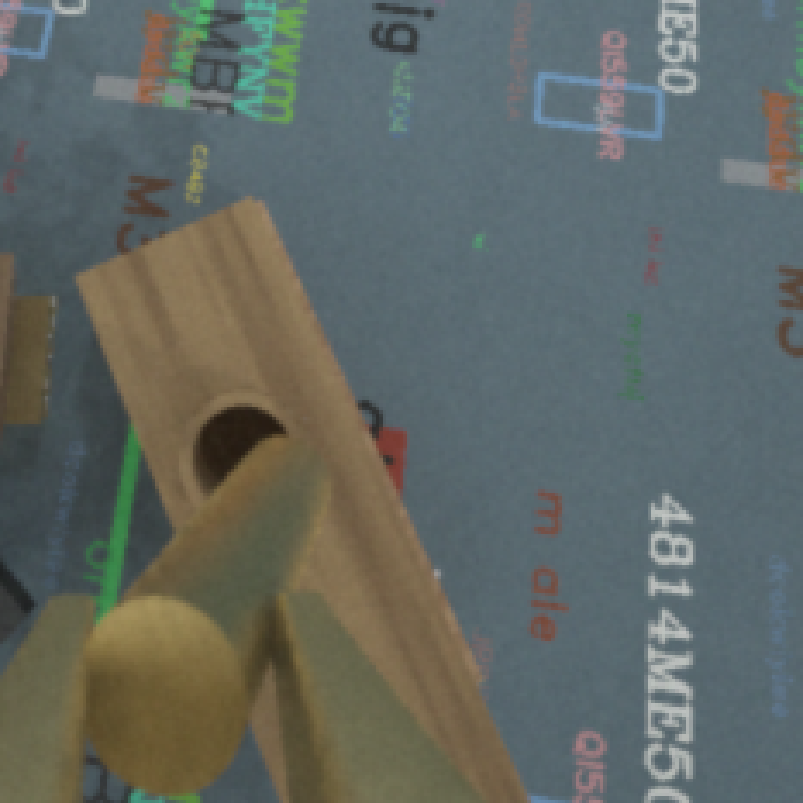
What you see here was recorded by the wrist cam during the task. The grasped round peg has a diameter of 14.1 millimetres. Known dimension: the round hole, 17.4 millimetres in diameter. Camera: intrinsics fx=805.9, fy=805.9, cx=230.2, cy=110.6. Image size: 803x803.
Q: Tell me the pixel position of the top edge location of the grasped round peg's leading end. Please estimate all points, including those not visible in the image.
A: (283, 435)
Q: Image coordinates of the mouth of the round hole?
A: (243, 459)
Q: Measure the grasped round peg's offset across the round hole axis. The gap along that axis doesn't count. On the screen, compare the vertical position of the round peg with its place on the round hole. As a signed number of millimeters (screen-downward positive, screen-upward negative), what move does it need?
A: -1 mm
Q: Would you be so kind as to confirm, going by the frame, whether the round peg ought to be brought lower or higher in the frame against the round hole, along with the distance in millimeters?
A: Higher, 1 mm
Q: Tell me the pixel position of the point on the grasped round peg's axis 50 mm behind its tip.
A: (200, 625)
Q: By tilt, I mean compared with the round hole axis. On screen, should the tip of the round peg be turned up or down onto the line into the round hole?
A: down
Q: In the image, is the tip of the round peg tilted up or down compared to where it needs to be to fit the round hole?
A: up
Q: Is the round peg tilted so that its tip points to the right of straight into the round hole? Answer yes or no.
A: yes
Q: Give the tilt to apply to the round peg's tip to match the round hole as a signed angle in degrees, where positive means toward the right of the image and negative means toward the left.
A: -11°
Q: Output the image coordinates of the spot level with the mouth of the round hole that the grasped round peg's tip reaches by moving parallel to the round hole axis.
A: (282, 469)
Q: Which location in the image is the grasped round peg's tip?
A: (285, 484)
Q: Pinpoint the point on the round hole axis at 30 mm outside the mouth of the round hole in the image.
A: (239, 498)
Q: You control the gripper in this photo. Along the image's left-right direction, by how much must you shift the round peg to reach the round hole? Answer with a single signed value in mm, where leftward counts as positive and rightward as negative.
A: +7 mm
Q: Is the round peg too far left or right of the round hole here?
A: right
